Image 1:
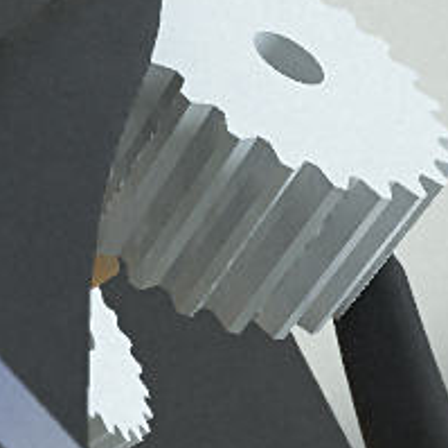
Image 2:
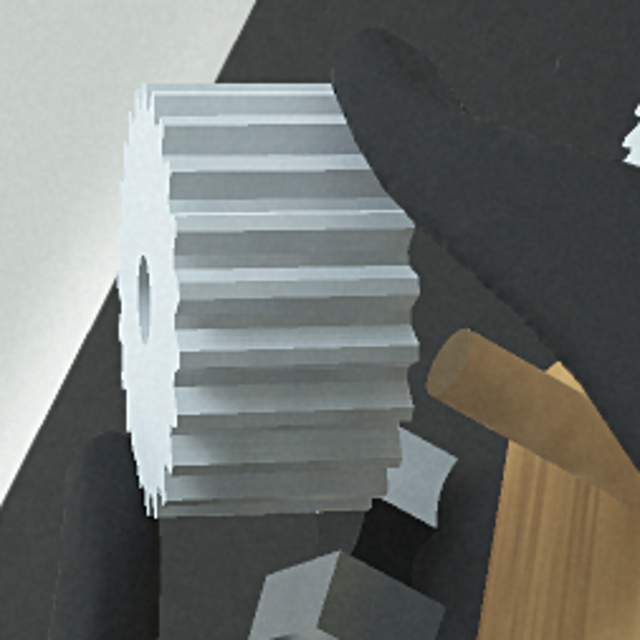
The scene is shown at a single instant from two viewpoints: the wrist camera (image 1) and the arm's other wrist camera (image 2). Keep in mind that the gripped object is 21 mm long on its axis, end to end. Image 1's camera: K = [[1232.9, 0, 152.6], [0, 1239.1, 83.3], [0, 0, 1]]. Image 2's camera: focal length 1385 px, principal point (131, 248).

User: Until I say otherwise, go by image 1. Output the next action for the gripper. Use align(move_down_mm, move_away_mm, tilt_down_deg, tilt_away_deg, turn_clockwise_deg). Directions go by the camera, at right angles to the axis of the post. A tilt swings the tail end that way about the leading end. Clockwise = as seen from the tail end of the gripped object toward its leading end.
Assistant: align(-1.4, 0.2, 20, 23, 0)
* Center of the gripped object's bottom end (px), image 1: (197, 194)
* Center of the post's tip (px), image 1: (100, 244)
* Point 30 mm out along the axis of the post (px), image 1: (306, 108)
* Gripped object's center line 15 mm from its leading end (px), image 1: (259, 100)
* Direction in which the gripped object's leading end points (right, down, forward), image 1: [-0.46, 0.75, 0.48]
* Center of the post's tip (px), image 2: (449, 362)
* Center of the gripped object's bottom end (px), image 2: (348, 295)
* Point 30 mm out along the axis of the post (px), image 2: (206, 225)
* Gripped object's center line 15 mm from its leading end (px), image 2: (206, 298)
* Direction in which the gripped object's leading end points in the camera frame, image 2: [0.99, -0.02, 0.13]
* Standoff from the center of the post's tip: 13.5 mm
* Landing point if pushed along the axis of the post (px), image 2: (457, 356)
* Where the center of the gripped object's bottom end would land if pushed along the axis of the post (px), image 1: (106, 254)

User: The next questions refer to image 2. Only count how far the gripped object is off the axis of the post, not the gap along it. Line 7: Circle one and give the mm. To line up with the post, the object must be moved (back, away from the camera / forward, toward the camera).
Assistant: Back, away from the camera, 1.1 mm
